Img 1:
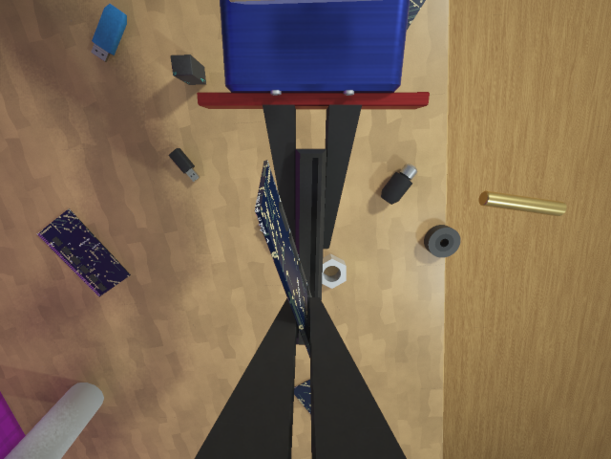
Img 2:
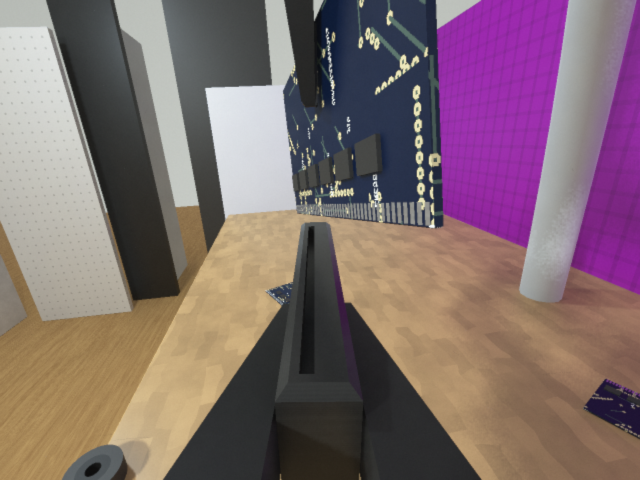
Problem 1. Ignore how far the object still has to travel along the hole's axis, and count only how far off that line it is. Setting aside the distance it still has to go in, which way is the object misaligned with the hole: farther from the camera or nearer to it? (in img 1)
Nearer

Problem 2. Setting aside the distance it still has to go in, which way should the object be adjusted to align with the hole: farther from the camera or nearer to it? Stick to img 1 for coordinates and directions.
Farther

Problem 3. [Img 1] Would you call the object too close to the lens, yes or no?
Yes

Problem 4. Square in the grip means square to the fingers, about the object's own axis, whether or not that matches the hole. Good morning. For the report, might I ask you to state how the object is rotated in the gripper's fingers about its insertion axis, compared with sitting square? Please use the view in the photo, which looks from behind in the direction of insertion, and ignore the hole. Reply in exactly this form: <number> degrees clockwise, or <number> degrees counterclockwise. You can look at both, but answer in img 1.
15 degrees counterclockwise

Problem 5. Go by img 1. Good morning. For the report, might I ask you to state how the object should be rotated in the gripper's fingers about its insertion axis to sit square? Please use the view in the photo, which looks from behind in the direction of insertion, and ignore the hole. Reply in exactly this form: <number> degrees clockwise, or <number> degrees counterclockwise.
15 degrees clockwise

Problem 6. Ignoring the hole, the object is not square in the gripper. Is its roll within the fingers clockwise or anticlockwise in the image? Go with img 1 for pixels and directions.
Anticlockwise

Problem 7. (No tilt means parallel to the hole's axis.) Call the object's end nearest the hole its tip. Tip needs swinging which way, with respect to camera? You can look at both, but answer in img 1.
Away from the camera.

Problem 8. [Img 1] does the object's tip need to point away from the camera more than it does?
yes

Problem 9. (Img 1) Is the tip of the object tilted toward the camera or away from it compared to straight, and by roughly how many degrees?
Toward the camera, 10°

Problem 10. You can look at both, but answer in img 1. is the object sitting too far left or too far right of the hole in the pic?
too far left

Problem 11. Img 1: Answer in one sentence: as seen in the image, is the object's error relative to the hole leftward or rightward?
Its error is leftward.

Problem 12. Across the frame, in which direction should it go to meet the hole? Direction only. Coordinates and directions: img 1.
right

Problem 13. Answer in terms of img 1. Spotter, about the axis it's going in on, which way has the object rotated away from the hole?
Counterclockwise

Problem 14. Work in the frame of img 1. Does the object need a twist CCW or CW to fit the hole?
It needs a 16° twist CW.

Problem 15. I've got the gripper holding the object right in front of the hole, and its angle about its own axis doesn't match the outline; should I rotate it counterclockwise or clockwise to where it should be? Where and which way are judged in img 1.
Rotate it 16° clockwise.

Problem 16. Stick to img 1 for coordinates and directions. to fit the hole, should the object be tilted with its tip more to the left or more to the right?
right

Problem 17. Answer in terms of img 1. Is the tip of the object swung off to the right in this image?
No.

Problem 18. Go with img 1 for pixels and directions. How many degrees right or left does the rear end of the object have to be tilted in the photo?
5° left.
